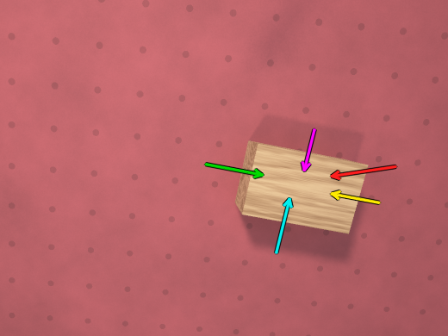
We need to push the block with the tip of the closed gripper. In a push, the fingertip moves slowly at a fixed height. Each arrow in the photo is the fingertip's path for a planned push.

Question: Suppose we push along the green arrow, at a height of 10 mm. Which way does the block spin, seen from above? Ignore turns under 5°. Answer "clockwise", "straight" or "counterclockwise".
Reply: straight
